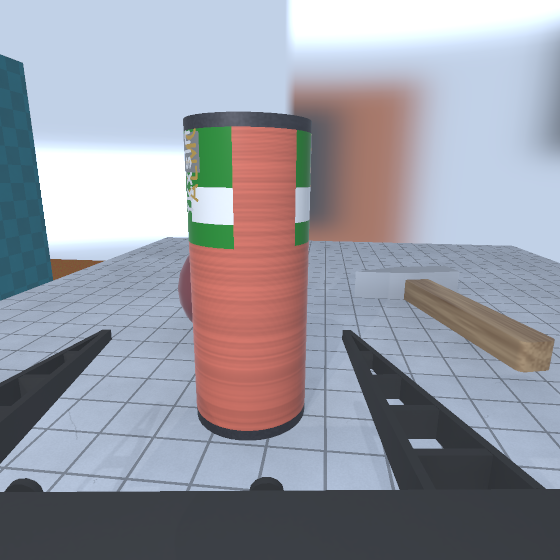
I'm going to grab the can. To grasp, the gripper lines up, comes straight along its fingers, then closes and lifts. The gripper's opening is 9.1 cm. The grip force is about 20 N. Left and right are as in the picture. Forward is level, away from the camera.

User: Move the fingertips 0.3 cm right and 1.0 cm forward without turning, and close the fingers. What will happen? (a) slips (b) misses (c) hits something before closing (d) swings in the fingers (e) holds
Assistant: a

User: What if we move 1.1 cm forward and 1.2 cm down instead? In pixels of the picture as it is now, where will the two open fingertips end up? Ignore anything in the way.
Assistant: (124, 350) and (337, 350)

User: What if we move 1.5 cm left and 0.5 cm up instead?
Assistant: (71, 322) and (304, 322)

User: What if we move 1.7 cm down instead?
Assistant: (115, 374) and (340, 374)

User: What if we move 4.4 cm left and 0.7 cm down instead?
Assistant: (3, 349) and (232, 349)

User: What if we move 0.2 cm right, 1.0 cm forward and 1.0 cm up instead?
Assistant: (124, 301) and (344, 302)

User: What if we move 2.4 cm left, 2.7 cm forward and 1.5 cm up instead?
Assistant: (79, 279) and (281, 280)
